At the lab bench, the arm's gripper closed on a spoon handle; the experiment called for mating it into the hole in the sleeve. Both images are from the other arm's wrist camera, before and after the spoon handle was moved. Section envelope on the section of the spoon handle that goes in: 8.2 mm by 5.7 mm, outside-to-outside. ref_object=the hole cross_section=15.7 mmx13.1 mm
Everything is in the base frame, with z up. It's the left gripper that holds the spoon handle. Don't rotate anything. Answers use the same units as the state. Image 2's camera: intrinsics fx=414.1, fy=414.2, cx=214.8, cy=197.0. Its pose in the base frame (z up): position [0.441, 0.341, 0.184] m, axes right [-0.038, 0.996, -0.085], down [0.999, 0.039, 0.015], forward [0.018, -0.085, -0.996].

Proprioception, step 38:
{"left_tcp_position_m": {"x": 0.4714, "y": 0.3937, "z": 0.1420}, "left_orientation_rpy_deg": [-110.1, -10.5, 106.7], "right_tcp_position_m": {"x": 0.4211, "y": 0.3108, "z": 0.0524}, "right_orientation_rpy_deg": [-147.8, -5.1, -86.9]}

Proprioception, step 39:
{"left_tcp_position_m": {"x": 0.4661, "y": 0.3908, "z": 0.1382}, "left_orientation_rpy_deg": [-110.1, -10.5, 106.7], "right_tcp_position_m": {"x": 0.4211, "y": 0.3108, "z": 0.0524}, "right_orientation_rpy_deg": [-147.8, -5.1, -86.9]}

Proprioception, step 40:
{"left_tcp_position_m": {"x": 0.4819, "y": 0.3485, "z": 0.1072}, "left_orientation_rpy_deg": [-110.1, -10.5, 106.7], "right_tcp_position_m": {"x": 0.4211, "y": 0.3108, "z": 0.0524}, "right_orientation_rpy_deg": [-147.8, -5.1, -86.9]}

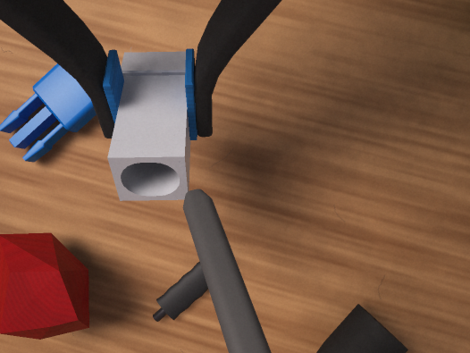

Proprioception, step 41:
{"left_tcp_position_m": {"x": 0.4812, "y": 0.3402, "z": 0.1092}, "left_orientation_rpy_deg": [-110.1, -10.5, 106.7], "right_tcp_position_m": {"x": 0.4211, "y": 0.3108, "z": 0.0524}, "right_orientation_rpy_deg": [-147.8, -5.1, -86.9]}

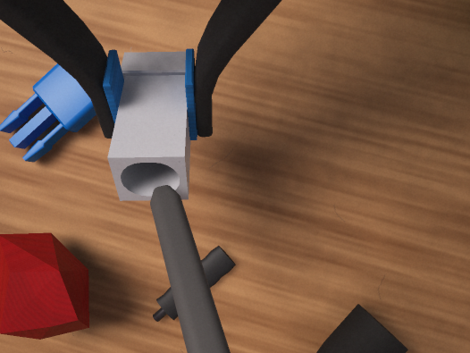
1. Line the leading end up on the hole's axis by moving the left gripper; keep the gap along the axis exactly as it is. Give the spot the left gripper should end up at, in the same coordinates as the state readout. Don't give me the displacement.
{"x": 0.4799, "y": 0.3372, "z": 0.1112}
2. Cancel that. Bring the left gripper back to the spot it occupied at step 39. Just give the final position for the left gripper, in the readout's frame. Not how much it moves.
{"x": 0.4661, "y": 0.3908, "z": 0.1382}
